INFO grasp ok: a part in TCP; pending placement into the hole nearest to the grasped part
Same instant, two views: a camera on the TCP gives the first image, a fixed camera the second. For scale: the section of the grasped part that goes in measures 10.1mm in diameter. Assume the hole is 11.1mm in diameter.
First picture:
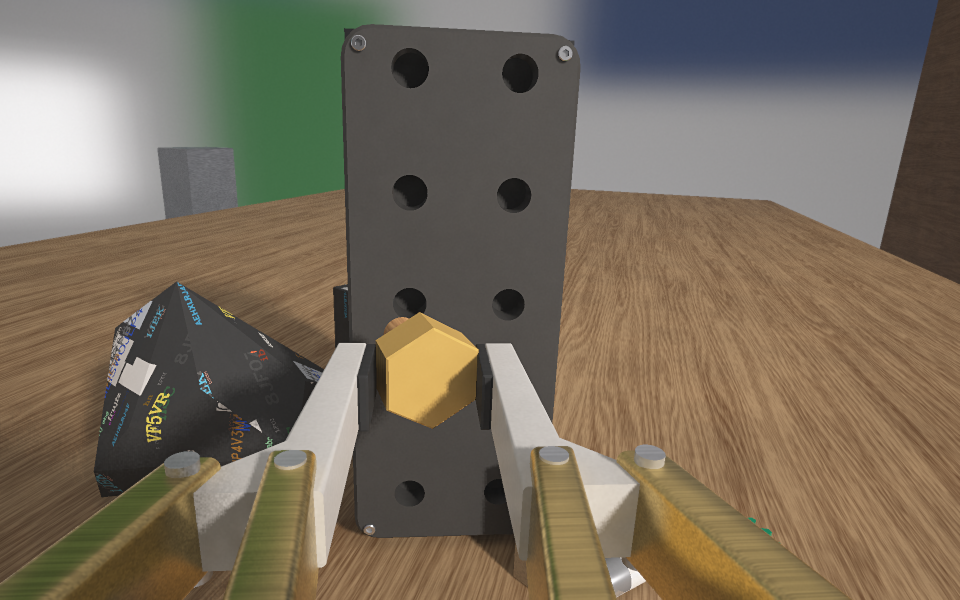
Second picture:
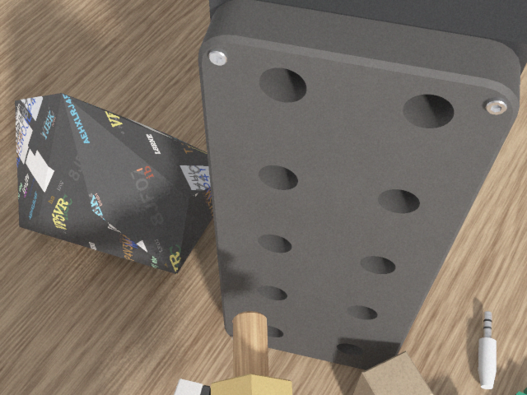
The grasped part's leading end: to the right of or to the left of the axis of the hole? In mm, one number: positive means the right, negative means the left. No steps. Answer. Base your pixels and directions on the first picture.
-1.8
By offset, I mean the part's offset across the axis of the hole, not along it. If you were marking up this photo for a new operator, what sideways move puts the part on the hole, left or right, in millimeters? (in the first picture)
Right, 1.8 mm
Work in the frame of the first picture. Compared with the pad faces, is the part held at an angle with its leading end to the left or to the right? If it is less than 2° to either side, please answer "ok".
left
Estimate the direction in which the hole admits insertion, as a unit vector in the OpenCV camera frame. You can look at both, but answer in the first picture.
[-0.09, -0.28, 0.96]
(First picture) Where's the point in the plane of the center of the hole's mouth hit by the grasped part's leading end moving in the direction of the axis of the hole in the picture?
[404, 306]
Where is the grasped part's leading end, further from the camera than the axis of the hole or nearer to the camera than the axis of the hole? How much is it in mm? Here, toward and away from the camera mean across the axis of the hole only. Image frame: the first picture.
further, 1.2 mm
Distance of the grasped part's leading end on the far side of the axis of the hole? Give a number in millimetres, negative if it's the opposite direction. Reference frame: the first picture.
1.2
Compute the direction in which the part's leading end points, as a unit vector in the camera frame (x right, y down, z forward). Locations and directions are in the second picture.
[-0.03, -0.82, 0.57]
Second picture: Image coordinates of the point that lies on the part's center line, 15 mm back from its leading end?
[250, 365]
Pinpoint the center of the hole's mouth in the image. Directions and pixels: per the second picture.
[274, 243]
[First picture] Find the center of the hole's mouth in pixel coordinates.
[409, 304]
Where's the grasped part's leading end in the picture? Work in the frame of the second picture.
[249, 317]
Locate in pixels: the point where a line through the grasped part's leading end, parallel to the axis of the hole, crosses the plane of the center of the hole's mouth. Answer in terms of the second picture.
[268, 244]
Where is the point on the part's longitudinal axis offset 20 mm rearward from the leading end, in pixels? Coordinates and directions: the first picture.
[417, 357]
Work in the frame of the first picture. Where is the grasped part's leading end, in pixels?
[400, 333]
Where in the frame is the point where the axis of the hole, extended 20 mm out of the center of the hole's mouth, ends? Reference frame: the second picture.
[260, 300]
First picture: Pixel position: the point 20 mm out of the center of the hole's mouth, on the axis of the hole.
[407, 323]
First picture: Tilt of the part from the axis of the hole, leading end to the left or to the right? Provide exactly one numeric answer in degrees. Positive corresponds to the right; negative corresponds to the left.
-15
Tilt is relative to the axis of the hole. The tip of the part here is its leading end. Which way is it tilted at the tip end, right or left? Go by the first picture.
left
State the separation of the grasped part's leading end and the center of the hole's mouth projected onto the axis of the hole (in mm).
25.7 mm
